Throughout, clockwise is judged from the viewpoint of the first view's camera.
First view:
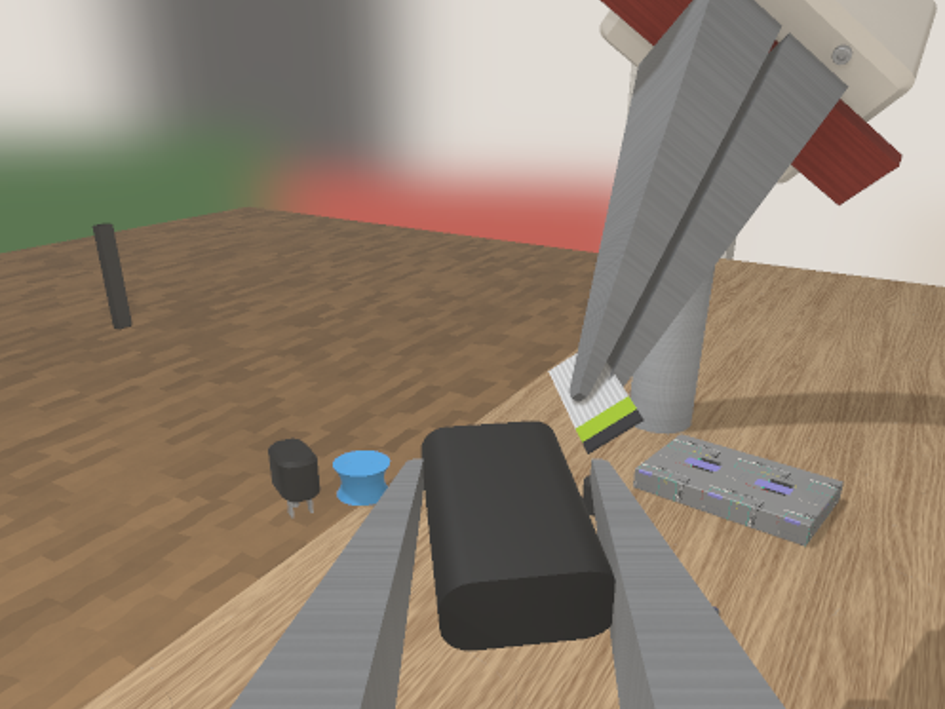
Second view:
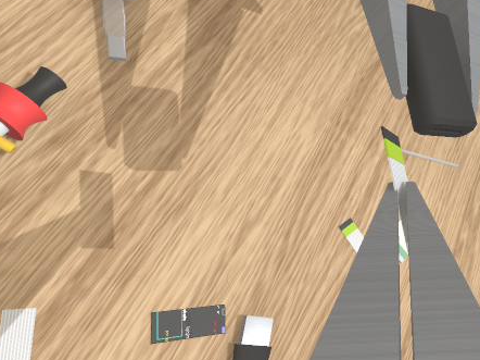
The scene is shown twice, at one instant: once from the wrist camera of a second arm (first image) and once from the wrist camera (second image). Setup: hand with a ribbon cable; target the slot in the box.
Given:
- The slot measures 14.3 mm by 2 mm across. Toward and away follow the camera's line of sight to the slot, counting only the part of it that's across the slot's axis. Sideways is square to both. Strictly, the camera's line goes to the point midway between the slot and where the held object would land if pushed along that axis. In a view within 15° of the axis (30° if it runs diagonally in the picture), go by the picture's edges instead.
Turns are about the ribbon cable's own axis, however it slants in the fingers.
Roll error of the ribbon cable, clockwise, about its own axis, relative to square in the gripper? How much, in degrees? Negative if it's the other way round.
21.7
